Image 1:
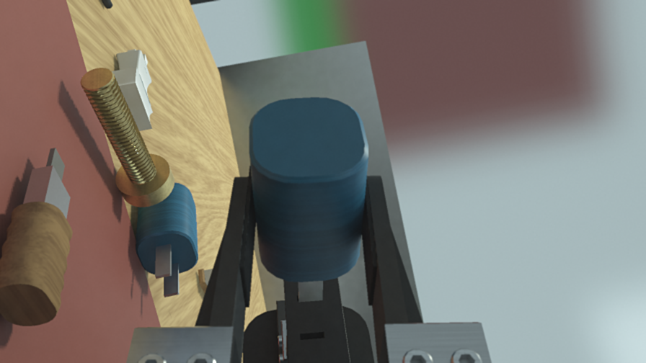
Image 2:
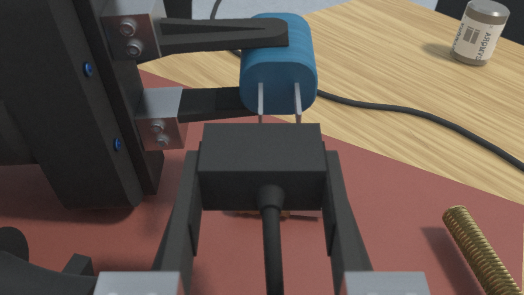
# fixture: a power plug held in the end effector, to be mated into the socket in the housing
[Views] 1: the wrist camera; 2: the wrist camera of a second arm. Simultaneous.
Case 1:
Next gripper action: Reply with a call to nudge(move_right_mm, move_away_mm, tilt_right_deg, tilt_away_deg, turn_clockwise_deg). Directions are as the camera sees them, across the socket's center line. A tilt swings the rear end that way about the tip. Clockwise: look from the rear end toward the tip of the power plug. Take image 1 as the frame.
nudge(0.4, -3.6, 0, 0, 0)
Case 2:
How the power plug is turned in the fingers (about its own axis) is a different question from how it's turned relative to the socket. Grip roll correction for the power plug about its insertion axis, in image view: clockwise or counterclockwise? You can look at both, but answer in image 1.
clockwise
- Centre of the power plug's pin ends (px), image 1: [308, 280]
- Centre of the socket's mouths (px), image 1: [310, 316]
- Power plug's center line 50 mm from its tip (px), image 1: [307, 140]
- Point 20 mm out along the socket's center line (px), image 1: [310, 273]
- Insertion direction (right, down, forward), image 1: [-0.01, 0.72, 0.69]
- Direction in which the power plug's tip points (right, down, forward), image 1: [-0.01, 0.72, 0.69]
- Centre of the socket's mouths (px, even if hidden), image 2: [269, 146]
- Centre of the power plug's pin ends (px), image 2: [279, 121]
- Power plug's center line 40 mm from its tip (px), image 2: [276, 55]
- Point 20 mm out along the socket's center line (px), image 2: [268, 106]
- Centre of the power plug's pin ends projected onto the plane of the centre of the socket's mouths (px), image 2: [280, 146]
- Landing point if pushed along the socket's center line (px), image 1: [308, 305]
